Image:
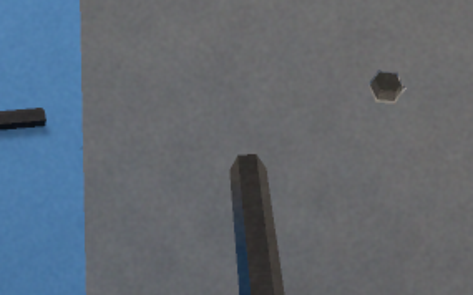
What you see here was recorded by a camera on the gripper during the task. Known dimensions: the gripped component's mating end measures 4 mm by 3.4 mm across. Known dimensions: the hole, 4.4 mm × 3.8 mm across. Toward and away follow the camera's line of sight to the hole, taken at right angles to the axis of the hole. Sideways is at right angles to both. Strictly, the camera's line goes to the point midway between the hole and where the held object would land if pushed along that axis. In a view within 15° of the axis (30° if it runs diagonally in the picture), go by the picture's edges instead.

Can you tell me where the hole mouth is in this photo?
(386, 87)
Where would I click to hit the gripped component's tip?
(247, 168)
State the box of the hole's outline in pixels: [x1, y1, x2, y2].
[370, 73, 402, 101]
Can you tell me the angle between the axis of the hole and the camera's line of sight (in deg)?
18.0
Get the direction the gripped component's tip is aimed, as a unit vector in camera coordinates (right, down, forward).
[-0.20, -0.41, 0.89]
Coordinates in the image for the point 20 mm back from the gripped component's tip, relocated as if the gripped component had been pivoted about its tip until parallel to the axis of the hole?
(213, 241)
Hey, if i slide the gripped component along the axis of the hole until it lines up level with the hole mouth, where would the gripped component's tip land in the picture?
(292, 73)
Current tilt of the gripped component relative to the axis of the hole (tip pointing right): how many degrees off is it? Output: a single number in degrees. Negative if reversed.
-11.1
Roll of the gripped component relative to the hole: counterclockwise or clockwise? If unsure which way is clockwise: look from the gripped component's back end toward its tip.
counterclockwise
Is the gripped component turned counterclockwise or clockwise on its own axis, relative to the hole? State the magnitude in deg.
5.5° counterclockwise
